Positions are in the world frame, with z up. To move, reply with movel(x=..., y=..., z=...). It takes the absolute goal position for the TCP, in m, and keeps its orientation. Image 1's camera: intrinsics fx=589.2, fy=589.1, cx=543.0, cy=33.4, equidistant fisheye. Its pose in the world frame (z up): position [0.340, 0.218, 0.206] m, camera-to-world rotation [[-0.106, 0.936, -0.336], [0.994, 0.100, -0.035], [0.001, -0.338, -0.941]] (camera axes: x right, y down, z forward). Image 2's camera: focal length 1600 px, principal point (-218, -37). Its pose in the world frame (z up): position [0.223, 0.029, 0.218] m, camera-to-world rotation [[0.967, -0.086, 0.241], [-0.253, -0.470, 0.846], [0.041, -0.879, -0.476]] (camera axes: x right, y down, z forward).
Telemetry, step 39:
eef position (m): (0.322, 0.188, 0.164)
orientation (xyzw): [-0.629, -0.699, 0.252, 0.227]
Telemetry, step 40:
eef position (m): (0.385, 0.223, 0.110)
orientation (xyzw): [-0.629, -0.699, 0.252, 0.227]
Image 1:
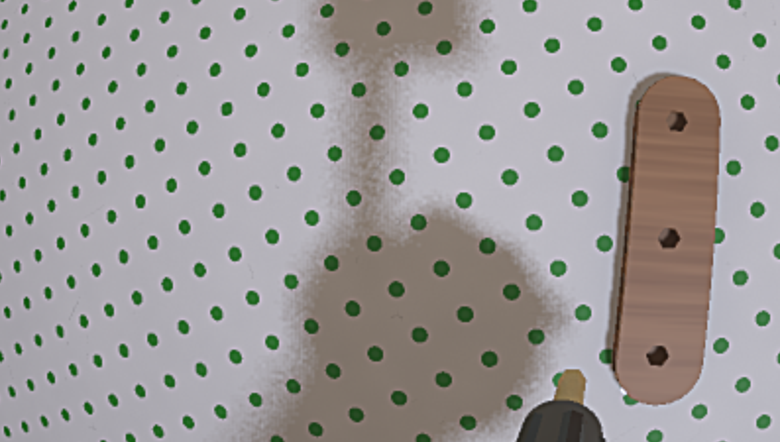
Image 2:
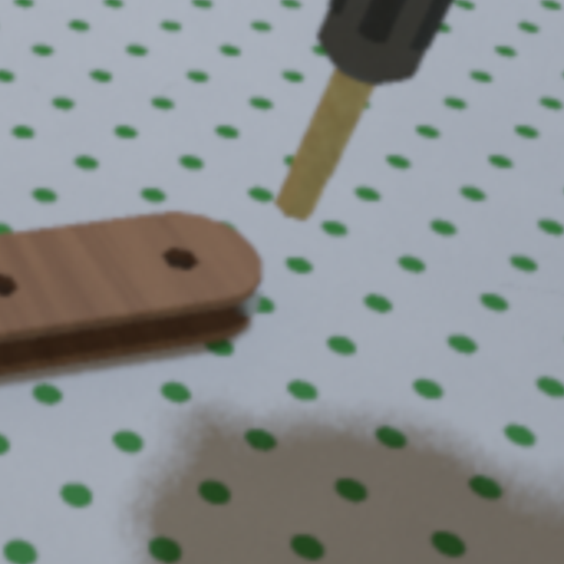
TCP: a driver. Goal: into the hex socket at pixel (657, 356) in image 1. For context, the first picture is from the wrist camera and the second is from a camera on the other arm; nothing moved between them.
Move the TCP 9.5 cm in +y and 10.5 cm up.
movel(x=0.385, y=0.318, z=0.215)
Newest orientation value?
[-0.629, -0.699, 0.252, 0.227]
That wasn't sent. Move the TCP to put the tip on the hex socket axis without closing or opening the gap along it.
movel(x=0.384, y=0.252, z=0.110)
